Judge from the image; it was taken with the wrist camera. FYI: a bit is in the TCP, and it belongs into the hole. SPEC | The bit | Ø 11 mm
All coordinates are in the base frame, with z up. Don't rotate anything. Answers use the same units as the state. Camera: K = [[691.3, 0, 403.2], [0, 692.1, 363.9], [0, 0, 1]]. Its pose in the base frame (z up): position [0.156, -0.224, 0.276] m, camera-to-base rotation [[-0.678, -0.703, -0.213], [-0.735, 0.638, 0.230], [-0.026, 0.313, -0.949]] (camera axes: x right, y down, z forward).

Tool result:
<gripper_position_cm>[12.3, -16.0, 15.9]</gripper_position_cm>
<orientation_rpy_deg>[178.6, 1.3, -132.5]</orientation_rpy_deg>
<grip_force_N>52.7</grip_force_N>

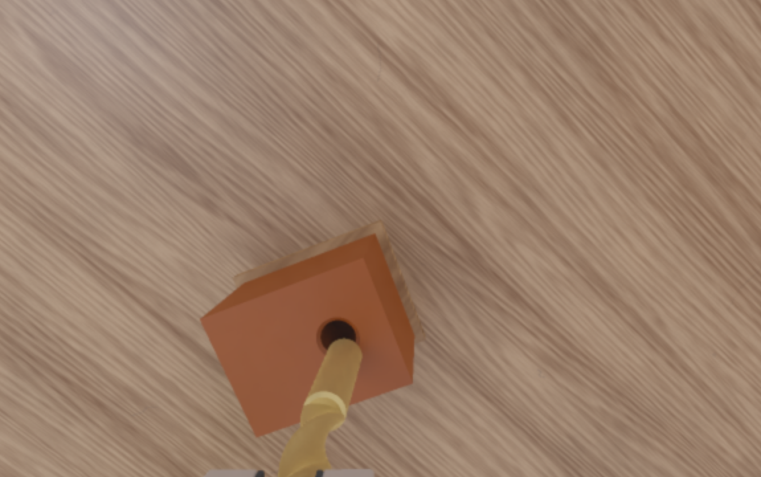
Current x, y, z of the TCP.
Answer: [12.3, -16.0, 15.9]

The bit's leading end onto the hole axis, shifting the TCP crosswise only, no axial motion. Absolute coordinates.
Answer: [12.8, -16.1, 15.9]
